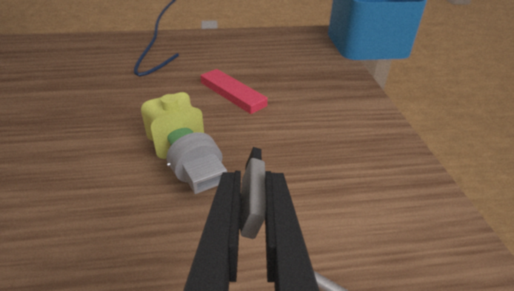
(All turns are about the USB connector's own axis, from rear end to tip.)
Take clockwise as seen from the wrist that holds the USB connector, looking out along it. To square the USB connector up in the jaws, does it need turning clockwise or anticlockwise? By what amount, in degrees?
19° anticlockwise

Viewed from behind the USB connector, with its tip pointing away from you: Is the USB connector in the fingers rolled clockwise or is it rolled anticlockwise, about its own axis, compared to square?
Clockwise
